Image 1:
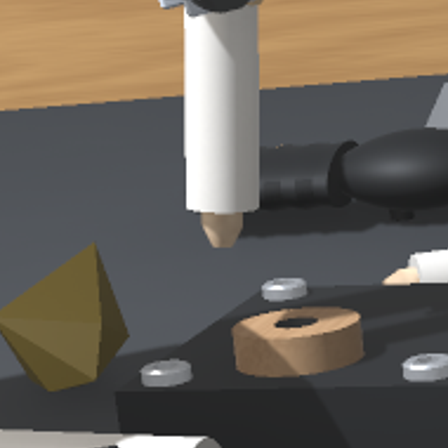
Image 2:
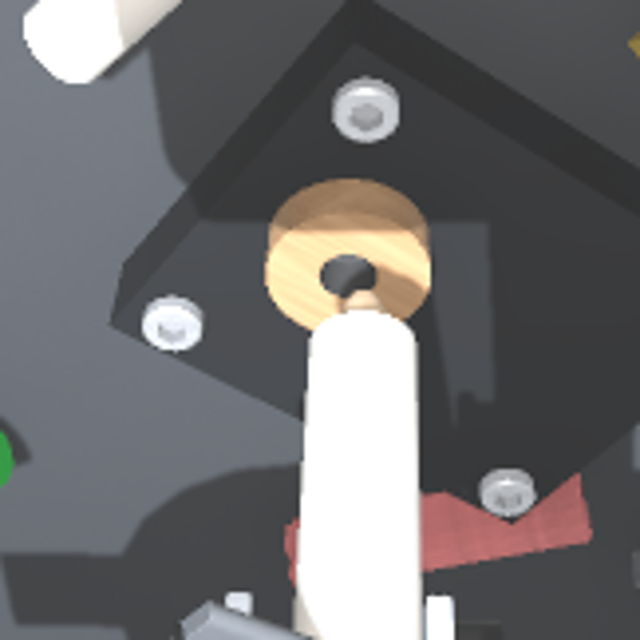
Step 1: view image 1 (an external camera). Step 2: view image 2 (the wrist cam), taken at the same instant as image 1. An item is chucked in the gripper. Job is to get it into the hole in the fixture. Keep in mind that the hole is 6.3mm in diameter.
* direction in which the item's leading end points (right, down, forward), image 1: [-0.03, 0.96, 0.27]
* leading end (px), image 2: [363, 299]
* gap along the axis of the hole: 11.9 mm
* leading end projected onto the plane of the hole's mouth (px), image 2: [364, 214]
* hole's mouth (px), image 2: [348, 276]
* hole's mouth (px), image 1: [296, 322]
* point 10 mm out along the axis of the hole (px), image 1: [287, 251]

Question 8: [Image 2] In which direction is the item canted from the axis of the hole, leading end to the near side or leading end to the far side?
near side

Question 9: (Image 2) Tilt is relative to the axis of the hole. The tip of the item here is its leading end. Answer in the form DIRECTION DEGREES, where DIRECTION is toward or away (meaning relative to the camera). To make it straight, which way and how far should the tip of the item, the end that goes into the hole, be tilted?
away 7

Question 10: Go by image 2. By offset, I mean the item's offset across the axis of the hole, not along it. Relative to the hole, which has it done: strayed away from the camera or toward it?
toward

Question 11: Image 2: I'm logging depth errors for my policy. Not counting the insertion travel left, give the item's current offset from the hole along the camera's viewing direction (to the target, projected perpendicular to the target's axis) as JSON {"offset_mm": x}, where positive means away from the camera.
{"offset_mm": -8.6}
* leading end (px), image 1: [222, 245]
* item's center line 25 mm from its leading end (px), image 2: [359, 554]
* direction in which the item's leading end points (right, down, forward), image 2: [0.02, -0.61, 0.79]
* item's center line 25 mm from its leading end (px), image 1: [221, 60]
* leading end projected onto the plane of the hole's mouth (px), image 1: [233, 330]
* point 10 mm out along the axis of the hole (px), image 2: [347, 347]

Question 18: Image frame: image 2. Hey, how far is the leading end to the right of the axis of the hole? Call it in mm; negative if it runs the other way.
1.6

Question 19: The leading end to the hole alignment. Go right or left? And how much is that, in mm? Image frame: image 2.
left, 1.6 mm

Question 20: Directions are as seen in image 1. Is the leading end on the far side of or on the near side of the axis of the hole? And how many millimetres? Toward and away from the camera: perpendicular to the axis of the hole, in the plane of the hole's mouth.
near side, 0.7 mm
